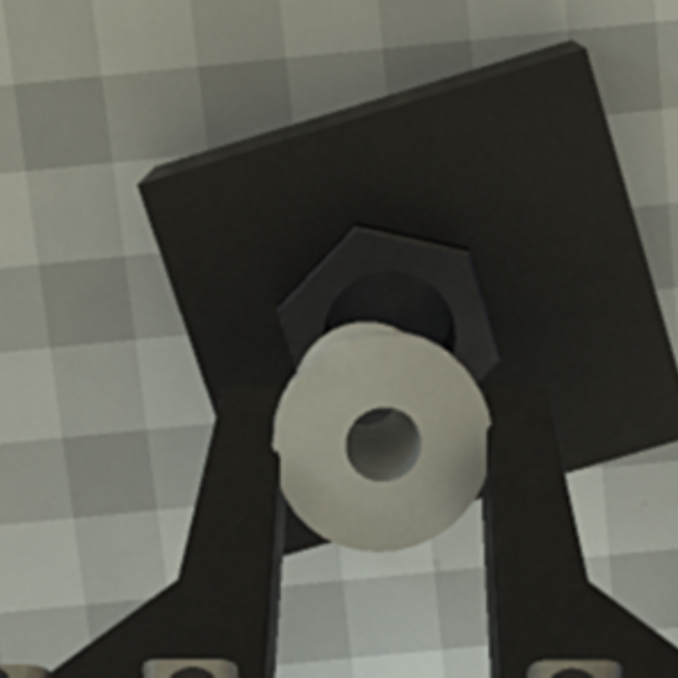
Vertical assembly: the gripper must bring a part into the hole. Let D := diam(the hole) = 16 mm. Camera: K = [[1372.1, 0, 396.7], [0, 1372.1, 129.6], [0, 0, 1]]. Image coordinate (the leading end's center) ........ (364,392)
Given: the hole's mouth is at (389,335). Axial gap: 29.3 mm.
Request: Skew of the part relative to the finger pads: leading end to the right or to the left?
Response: Left
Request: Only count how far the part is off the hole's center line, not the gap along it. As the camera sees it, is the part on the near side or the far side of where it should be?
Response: the near side
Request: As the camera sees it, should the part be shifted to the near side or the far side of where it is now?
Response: the far side
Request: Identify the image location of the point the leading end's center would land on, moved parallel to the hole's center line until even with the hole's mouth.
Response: (368,311)
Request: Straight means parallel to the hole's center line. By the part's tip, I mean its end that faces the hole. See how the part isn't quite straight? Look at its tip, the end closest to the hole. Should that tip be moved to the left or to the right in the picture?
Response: Right
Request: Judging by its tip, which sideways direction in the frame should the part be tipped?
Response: Right
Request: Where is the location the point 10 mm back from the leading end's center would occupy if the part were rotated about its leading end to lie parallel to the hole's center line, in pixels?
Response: (363,429)
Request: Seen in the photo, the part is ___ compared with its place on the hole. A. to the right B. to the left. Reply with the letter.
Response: B
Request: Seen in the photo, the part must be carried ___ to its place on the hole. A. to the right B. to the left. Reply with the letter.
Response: A
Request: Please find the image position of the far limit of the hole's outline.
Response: (388,399)
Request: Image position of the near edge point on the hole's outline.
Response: (391,271)
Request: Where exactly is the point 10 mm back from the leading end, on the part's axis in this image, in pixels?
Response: (375,421)
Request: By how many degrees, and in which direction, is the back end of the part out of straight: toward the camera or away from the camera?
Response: 4.4°, toward the camera
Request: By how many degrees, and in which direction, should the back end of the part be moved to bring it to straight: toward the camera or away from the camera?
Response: 4.4°, away from the camera
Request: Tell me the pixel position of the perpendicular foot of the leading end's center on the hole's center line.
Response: (390,421)
